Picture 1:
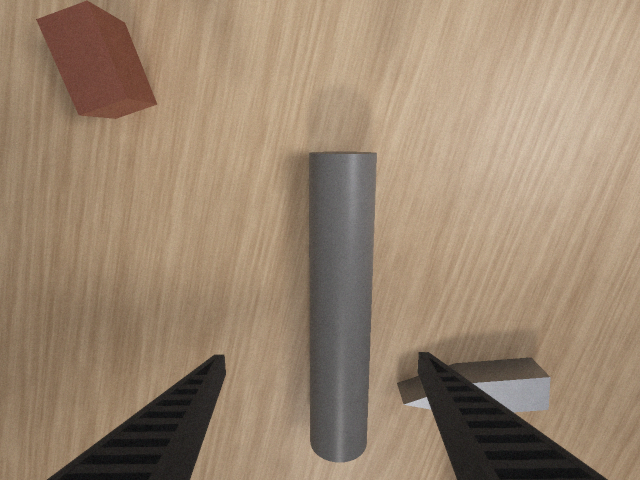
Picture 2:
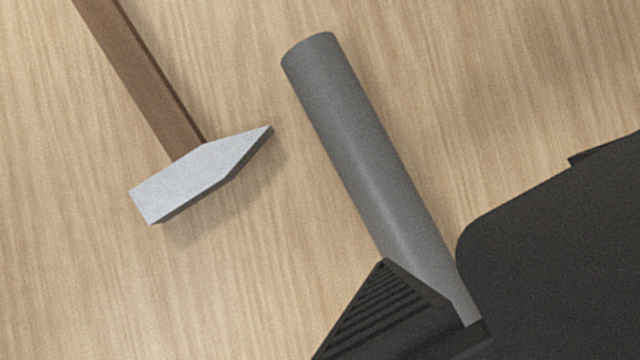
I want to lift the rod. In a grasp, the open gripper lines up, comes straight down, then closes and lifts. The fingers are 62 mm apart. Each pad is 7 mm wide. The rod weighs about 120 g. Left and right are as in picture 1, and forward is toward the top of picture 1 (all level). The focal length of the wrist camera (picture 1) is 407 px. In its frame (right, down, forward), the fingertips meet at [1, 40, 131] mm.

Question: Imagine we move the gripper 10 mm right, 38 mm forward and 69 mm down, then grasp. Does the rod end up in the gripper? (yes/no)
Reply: no

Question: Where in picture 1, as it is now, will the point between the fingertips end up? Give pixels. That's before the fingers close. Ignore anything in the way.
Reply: [341, 209]

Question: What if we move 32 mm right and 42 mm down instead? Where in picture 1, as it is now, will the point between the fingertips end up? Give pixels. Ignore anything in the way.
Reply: [396, 309]

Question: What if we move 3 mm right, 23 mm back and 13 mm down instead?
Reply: [329, 400]
